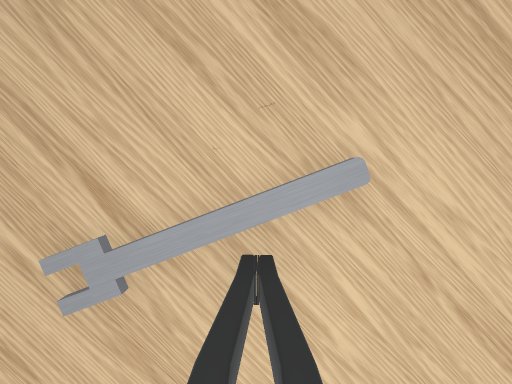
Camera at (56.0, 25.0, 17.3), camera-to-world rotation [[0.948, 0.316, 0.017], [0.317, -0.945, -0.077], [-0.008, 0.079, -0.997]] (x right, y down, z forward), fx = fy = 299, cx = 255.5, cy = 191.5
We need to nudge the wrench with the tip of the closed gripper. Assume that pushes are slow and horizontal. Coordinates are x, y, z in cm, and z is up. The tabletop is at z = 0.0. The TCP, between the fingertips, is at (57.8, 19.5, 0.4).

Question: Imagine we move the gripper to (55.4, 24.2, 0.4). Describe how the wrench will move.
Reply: It slides, and turns counterclockwise by about 20° (seen from above).

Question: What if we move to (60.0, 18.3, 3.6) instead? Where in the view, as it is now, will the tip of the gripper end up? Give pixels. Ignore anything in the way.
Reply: (292, 330)

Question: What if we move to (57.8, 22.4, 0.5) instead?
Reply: (273, 222)

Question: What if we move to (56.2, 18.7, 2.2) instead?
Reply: (223, 285)

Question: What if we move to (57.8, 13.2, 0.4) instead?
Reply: (223, 367)
